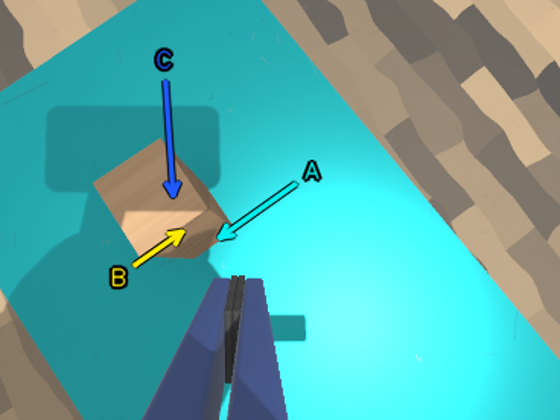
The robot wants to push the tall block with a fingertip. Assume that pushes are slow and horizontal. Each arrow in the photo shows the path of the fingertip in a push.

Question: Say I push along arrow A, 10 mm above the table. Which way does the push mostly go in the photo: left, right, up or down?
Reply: left

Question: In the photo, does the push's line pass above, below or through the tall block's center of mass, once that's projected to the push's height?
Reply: Below it

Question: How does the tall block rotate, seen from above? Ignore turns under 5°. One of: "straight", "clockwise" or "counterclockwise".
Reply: clockwise
